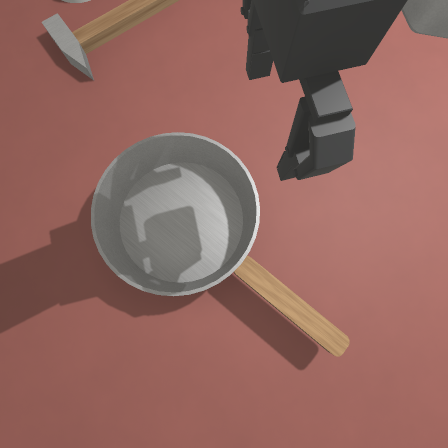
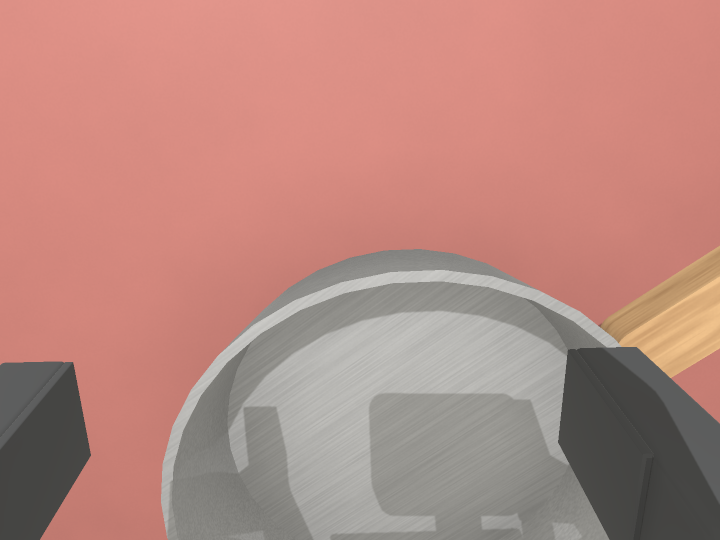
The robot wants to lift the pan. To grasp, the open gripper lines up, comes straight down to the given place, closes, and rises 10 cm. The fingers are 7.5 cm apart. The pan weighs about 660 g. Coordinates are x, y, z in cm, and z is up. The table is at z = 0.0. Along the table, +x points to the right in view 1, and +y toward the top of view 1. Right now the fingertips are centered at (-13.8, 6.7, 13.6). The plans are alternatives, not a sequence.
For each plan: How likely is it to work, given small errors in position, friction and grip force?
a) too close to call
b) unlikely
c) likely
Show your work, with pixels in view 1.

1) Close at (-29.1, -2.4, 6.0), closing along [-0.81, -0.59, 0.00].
Open fingertips: (64, 273) and (133, 227)
Their height above the table: 6.0 cm
Way in: clear.
Between the pads: nothing. They close 0.9 cm short of it.
Answer: b

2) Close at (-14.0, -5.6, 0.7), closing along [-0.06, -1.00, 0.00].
Open fingertips: (253, 321) and (256, 251)
Their height above the table: 0.7 cm
Way in: a finger hits the pan at (252, 242).
Answer: b
